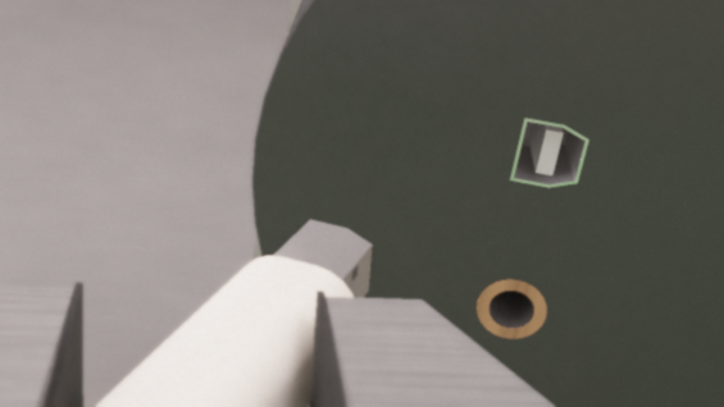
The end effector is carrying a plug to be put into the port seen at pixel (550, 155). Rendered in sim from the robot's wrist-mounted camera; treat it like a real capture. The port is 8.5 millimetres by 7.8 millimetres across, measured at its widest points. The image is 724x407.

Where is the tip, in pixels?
(339, 259)

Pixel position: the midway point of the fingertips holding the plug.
(197, 369)

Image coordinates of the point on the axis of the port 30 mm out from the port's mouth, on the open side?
(581, 270)

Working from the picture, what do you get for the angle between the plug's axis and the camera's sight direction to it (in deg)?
32 deg

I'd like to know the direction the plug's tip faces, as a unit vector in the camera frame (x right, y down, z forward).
[0.47, -0.21, 0.86]

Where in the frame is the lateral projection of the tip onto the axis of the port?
(582, 274)

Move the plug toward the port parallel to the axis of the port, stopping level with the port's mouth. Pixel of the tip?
(356, 147)

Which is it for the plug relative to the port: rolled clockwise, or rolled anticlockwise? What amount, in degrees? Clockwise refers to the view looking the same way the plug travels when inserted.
anticlockwise, 6 deg

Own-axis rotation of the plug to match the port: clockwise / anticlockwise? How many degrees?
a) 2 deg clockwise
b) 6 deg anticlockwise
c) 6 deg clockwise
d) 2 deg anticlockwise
c

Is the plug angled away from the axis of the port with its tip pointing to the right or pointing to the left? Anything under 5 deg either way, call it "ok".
right

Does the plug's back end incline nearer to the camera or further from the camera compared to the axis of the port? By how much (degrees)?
nearer, 6 deg

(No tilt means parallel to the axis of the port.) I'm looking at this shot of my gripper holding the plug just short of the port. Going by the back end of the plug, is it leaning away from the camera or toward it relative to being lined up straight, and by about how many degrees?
Toward the camera, 6°

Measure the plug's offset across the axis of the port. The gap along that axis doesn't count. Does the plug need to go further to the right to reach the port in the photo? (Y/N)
Y

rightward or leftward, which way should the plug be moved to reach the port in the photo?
rightward

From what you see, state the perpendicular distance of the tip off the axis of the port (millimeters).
25.7 mm
